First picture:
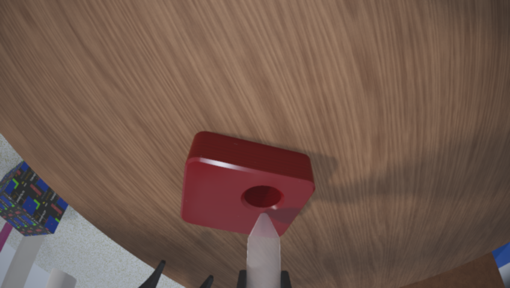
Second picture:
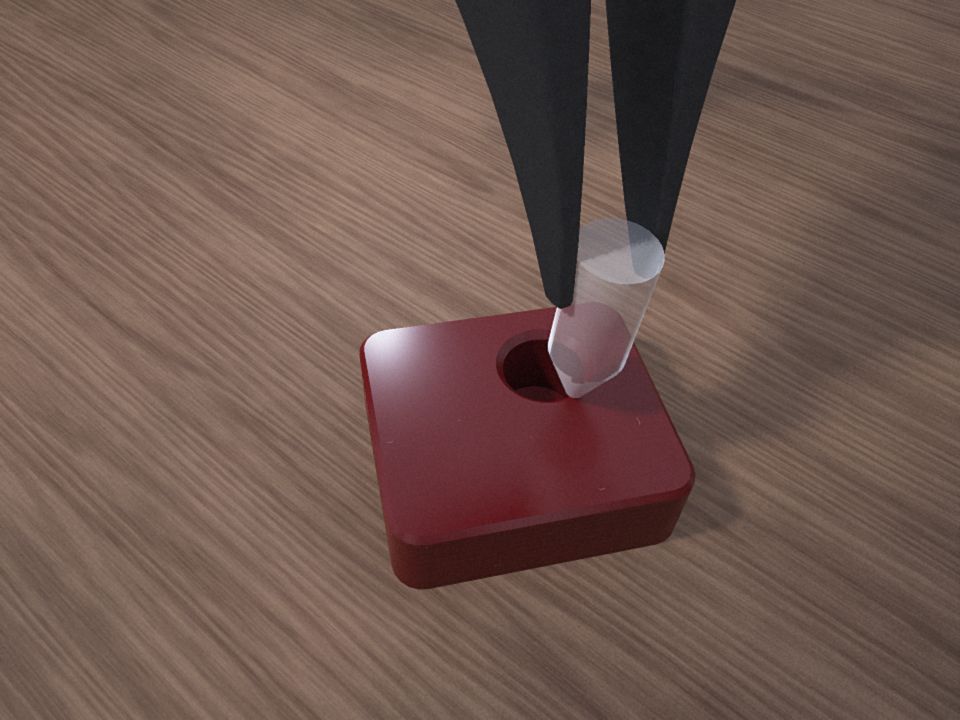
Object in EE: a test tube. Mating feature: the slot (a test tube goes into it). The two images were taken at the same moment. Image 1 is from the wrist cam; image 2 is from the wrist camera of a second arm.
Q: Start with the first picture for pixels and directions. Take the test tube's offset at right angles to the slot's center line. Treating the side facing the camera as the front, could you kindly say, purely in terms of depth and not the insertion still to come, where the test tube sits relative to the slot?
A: Behind it

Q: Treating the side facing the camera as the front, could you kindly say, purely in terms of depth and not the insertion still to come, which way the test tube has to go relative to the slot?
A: Toward the front

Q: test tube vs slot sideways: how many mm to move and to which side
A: 1 mm, left

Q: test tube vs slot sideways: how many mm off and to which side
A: 1 mm, right

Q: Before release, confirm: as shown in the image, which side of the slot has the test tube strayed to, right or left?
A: Right

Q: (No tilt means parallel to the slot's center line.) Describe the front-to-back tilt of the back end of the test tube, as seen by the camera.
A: Leaning away from the camera
